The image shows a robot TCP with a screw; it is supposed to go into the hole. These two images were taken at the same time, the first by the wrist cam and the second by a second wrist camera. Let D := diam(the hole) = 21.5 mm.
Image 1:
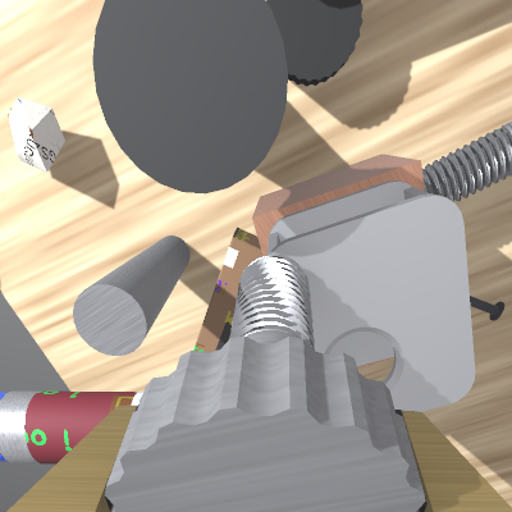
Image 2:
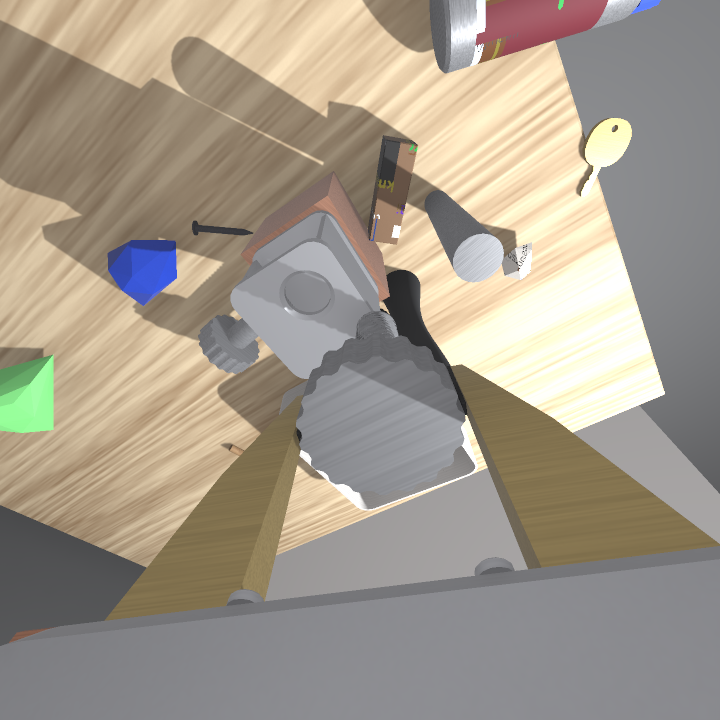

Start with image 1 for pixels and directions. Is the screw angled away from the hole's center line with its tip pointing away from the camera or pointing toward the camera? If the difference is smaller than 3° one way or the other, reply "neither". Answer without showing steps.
toward

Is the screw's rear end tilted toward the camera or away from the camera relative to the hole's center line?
away

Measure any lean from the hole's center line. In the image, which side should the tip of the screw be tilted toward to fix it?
Left

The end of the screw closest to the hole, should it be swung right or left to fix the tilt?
It should be swung left.

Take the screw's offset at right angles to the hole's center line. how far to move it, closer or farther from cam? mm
farther, 30 mm

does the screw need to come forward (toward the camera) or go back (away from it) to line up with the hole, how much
back, 30 mm
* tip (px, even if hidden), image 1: (273, 288)
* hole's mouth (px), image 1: (362, 367)
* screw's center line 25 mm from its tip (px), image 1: (271, 335)
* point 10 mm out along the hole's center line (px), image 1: (366, 381)
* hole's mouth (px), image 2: (307, 296)
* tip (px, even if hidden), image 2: (376, 329)
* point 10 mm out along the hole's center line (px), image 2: (304, 306)
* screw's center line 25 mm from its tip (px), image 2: (377, 350)
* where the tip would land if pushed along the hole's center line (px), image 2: (376, 327)
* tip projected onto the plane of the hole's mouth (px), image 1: (273, 286)
